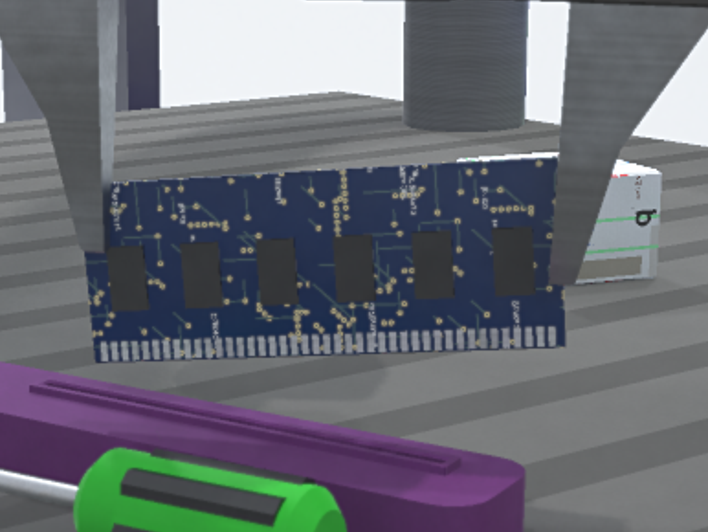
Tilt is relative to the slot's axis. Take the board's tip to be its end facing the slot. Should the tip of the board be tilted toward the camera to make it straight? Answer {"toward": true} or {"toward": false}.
{"toward": false}
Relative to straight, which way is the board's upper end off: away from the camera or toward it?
Its upper end is off away from the camera.
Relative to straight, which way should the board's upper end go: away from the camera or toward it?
Its upper end should go toward the camera.
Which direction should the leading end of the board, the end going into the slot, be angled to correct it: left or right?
left
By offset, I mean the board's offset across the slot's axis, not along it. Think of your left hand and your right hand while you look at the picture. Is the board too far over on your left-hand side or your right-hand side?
It's too far over on the right-hand side.
